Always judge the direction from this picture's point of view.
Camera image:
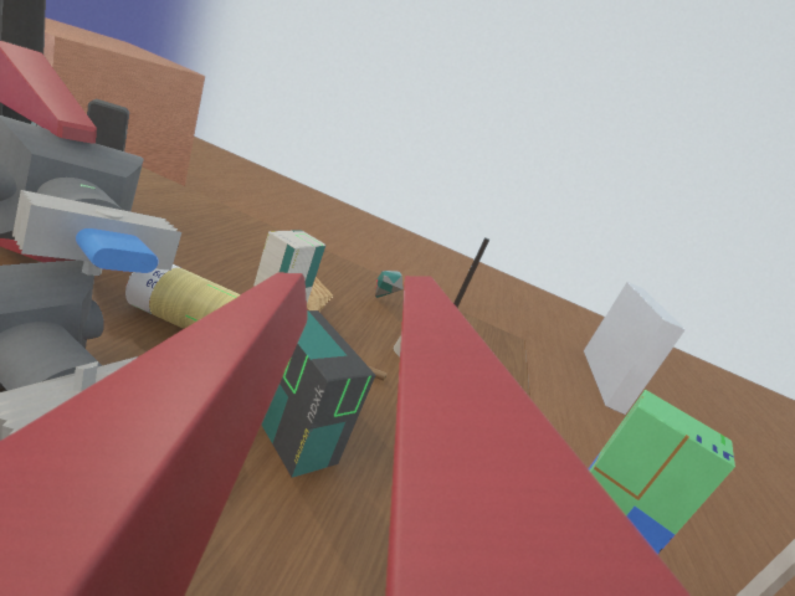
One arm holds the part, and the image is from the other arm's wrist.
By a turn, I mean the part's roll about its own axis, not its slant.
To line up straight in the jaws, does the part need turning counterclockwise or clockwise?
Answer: Counterclockwise
